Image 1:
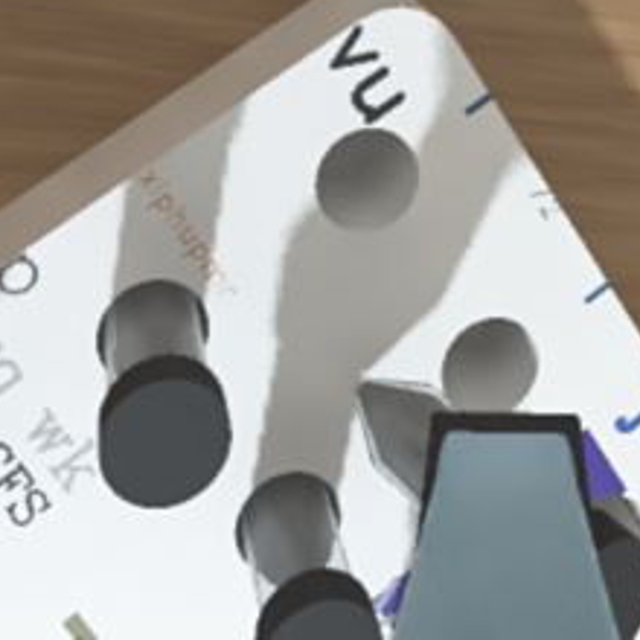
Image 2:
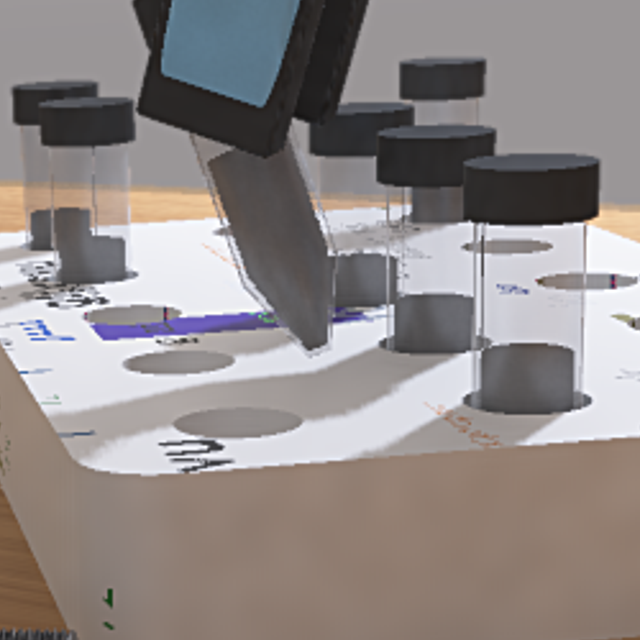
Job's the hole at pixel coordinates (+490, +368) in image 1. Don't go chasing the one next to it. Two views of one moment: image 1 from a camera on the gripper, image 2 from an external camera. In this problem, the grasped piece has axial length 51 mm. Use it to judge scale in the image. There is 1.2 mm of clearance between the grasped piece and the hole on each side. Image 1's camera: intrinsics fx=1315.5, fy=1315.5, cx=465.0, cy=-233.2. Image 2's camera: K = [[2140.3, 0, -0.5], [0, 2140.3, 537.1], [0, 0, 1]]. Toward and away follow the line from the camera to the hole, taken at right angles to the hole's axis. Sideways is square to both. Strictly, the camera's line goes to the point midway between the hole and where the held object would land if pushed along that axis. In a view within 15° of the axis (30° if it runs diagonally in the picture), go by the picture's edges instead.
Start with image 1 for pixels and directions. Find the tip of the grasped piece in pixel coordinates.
[361, 387]
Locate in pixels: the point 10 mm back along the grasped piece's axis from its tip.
[401, 423]
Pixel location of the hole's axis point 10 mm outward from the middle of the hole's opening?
[511, 401]
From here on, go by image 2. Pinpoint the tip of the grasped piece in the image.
[319, 353]
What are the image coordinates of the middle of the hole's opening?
[178, 362]
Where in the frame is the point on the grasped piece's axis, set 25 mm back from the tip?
[255, 170]
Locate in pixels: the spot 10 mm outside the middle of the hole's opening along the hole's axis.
[176, 288]
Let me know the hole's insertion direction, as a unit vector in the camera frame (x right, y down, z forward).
[0.05, 0.96, 0.29]
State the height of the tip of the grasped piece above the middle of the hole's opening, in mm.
2.2 mm
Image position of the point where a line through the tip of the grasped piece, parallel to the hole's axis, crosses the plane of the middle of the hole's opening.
[319, 370]
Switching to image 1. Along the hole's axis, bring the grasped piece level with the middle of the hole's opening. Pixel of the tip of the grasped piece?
[358, 380]
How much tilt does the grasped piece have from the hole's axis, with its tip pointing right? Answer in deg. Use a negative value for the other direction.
-17
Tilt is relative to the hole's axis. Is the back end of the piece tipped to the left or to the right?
right
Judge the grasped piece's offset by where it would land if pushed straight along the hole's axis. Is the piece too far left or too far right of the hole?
left
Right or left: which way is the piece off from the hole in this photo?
It's off to the left.
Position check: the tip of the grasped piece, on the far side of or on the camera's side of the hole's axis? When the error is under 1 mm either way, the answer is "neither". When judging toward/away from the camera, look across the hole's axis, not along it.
camera's side
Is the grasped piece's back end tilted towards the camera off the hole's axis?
no
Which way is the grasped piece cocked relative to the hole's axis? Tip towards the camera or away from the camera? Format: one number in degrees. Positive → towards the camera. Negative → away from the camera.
14
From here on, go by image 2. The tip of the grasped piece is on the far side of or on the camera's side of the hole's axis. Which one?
camera's side
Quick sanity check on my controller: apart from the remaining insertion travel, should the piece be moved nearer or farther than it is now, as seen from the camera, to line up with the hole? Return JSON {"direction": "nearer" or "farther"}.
{"direction": "farther"}
